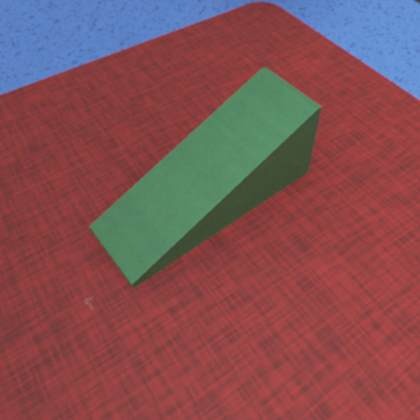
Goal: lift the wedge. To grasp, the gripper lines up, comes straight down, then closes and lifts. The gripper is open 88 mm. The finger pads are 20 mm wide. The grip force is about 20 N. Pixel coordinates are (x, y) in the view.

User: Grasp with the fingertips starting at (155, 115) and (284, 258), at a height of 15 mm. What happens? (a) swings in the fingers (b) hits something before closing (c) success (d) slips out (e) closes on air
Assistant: c
